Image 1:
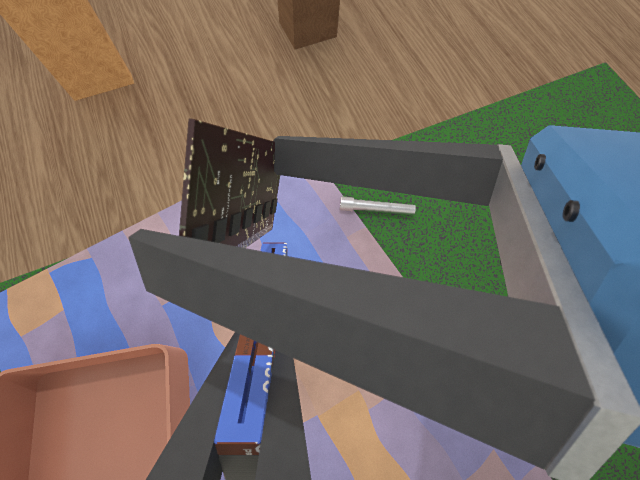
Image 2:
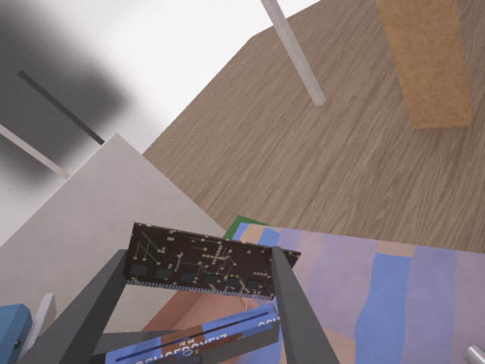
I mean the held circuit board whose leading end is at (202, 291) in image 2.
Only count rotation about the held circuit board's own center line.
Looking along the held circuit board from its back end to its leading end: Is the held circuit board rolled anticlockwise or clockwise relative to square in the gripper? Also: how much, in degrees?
anticlockwise, 8°
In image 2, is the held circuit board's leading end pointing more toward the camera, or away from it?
away
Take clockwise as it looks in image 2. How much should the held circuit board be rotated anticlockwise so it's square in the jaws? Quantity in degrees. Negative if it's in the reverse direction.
-8
